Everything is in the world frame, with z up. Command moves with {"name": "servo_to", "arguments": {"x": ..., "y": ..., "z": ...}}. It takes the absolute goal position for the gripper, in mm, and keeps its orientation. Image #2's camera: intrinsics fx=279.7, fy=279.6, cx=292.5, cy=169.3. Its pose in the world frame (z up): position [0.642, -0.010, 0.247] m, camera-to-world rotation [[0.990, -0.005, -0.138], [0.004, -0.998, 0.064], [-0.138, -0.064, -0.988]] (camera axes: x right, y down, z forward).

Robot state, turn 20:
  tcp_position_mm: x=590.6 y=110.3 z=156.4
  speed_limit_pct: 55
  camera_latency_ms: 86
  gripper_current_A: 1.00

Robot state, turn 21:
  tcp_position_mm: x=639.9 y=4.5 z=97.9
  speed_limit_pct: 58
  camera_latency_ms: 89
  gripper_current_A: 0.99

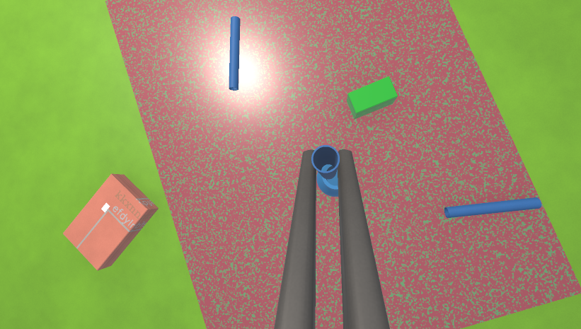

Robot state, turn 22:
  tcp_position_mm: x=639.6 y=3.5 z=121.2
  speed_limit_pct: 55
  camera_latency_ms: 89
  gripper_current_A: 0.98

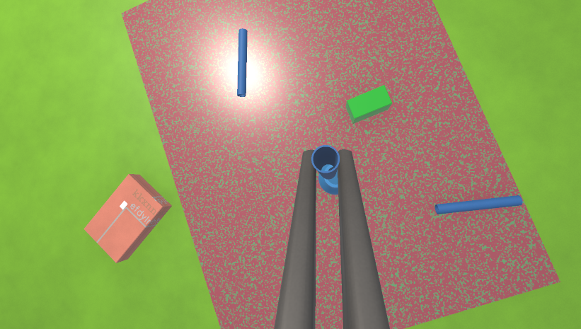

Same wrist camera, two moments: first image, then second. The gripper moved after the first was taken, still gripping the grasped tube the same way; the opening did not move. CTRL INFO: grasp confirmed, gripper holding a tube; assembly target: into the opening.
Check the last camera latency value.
89 ms
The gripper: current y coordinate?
3.5
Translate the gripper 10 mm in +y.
{"name": "servo_to", "arguments": {"x": 639.6, "y": 13.5, "z": 121.2}}
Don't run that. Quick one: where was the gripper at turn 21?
x=639.9 y=4.5 z=97.9
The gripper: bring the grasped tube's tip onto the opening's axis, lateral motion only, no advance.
{"name": "servo_to", "arguments": {"x": 644.3, "y": 2.2, "z": 121.2}}
